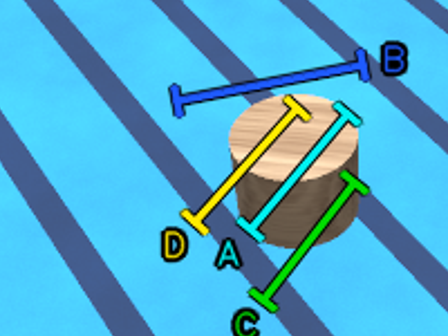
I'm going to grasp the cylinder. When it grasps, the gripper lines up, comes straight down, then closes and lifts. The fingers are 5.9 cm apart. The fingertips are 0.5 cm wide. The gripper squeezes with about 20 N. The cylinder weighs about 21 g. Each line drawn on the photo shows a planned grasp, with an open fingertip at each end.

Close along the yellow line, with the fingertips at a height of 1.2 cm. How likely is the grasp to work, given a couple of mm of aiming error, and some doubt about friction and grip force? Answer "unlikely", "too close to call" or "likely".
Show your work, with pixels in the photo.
Open fingertips: (194, 222) and (297, 108)
Way in: clear.
The fingers overlap it by 1.8 cm from their tips.
They meet a corner or a slope.
That's too steep for friction to hold.
Answer: unlikely
